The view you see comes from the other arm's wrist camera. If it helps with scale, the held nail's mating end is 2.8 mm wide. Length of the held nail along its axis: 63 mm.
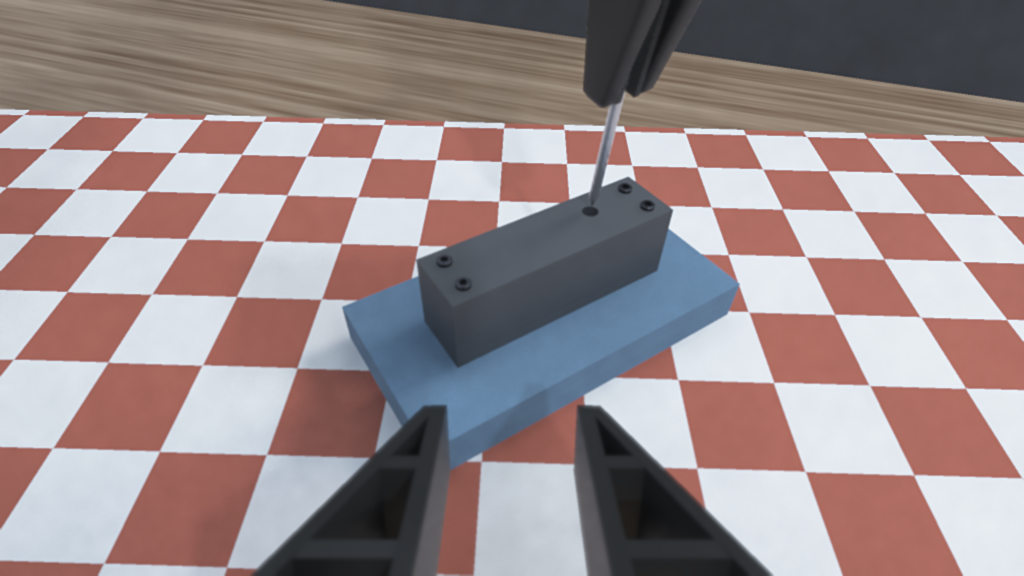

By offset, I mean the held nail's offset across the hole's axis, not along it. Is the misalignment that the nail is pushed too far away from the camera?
Yes
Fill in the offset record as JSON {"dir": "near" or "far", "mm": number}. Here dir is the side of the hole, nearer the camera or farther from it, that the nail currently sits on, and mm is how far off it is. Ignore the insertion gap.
{"dir": "far", "mm": 1.1}
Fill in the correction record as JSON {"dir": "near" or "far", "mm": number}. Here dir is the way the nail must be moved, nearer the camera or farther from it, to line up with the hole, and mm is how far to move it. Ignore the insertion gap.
{"dir": "near", "mm": 1.1}
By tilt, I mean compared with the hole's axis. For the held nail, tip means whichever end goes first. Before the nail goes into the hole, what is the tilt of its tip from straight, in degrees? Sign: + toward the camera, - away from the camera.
-9°
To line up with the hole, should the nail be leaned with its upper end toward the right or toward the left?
Its upper end should be leaned toward the left.
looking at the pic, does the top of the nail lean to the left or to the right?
right
